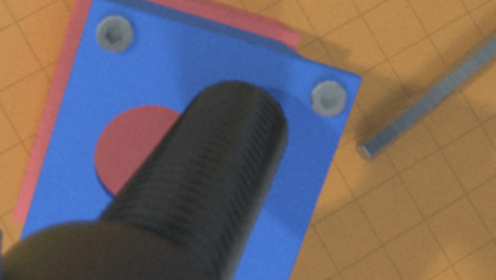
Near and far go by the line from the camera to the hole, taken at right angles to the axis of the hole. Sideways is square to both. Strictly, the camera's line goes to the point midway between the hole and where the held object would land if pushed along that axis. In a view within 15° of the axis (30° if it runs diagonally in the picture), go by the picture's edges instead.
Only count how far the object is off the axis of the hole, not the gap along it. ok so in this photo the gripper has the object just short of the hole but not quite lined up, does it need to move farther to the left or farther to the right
farther to the left
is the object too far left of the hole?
no
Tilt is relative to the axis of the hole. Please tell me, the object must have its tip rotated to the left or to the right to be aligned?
To the left.
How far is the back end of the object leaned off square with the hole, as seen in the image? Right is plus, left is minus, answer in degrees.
-19.3°
